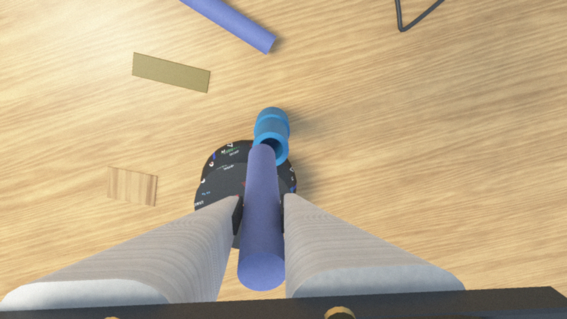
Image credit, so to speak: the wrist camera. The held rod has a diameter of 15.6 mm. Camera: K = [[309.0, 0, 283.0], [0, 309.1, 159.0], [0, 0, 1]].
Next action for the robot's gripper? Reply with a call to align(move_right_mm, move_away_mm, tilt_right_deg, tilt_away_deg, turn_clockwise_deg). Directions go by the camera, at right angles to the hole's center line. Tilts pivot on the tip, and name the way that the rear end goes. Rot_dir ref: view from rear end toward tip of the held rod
align(4.8, 2.1, -3, -2, 0)
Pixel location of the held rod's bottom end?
(261, 156)
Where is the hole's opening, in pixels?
(270, 149)
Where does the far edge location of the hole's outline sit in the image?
(269, 161)
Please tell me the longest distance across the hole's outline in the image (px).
25 px
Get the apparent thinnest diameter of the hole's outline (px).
23 px
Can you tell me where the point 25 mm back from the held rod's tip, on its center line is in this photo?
(261, 175)
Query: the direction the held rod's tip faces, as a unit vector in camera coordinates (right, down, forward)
[-0.07, -0.39, 0.92]
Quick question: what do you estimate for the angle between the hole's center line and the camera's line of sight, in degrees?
19.5°
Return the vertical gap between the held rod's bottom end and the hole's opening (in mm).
18.8 mm
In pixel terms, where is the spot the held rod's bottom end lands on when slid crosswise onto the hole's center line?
(269, 160)
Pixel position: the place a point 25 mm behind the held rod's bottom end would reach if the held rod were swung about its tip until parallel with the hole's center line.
(259, 173)
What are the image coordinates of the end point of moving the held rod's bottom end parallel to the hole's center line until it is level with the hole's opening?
(263, 145)
